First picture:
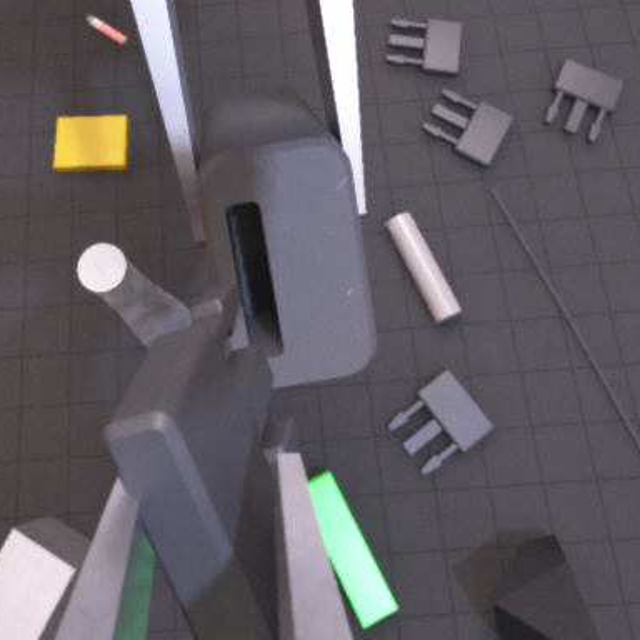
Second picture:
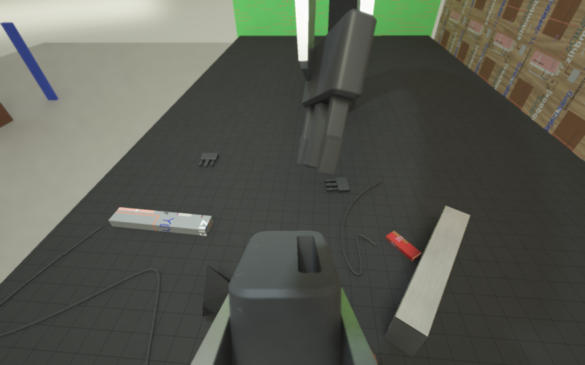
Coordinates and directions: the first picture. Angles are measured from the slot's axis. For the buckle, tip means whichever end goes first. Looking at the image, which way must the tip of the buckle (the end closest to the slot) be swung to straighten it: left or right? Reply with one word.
left
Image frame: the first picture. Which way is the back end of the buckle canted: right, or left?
It's canted left.
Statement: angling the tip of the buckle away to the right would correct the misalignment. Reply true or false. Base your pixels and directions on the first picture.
false
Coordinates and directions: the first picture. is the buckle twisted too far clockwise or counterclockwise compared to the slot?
counterclockwise
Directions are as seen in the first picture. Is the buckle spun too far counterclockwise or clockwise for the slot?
Counterclockwise
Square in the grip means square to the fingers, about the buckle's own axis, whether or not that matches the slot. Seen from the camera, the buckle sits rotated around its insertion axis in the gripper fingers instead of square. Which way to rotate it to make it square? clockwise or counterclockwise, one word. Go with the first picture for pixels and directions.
clockwise
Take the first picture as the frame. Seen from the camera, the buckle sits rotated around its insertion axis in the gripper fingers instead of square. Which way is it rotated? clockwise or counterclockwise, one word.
counterclockwise
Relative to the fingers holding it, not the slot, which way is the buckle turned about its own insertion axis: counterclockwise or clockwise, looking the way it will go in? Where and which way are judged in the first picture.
Counterclockwise
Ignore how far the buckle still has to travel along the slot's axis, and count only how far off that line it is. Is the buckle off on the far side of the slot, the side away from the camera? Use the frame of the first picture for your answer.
Yes
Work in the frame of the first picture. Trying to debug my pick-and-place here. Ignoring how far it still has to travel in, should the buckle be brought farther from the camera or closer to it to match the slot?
Closer
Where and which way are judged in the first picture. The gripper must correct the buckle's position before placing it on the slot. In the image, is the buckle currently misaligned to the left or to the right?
To the left
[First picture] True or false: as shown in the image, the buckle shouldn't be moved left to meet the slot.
True
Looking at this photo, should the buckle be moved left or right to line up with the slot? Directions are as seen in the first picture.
It should be moved right.
